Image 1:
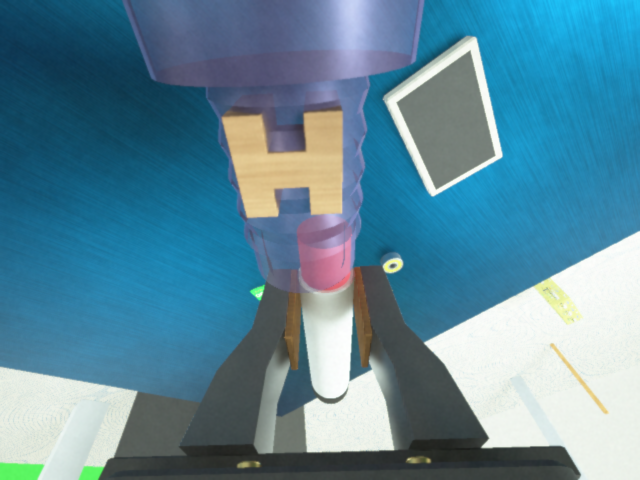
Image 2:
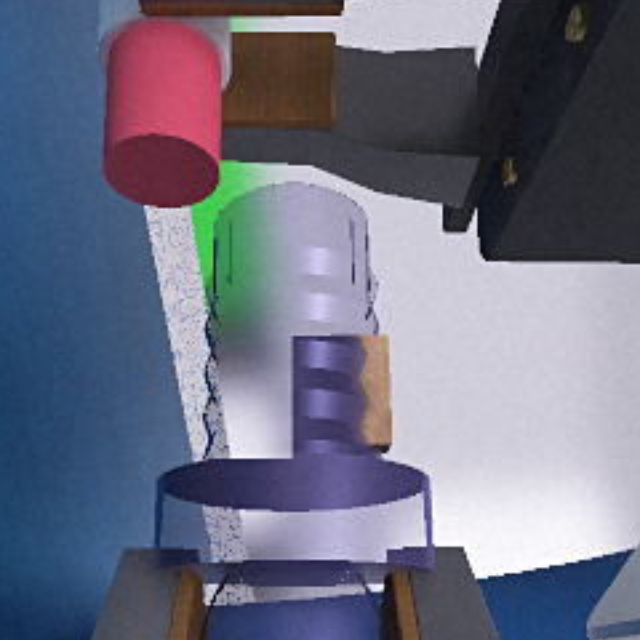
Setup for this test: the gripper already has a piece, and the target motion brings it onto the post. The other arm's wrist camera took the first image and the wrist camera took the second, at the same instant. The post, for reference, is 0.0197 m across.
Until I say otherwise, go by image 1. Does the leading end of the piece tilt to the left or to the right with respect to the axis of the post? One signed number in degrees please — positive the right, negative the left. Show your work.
Leading end at (306, 256)
50 mm back along its center line: (282, 29)
If it were straight, that would be at (283, 29)
The difference has a component of 1.0 px to the left
At about 6.19 px/mm, that's 1.0 / 6.19 = 0.2 mm
Its back end leans asin(0.2 / 50) = 0° that way
=> 0

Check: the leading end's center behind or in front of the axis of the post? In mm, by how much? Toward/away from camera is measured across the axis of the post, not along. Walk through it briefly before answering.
Image 1: leading end at (306, 256), post at (324, 230)
Image 2: leading end at (290, 229), post at (161, 173)
Let g be the gap along the axis, d the offset away from image 1's camera, and s the offset to the right in image 1
s ≈ -6.1 mm
In image 1 it looks -7.0 mm out along the axis: 0.79 g + 0.61 d + 0.02 s = -7.0
In image 2 it looks 22.2 mm across the axis (right is positive): -0.97 d - 0.23 s = 22.2
Solving: g = 7.8 mm, d = -21.4 mm
=> 21.4 mm in front

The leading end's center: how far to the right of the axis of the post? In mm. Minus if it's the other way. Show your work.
Leading end at (306, 256), post at (324, 230)
Gap along the axis ≈ 7.7 mm
Pushed straight on, it lands at (308, 275)
Its miss has a component of 18.7 px to the left
Scale that way ≈ 3.08 px/mm
Offset = 18.7 / 3.08 = 6.1 mm
=> -6.1
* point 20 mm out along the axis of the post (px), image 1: (322, 179)
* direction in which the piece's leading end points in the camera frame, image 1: [0.04, 0.78, 0.63]
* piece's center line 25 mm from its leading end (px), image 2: (291, 365)
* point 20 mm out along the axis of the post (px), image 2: (158, 282)
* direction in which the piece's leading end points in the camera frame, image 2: [0.00, -0.98, 0.22]
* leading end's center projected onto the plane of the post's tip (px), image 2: (290, 189)

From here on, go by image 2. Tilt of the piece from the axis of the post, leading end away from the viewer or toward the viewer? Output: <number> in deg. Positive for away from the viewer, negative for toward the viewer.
0
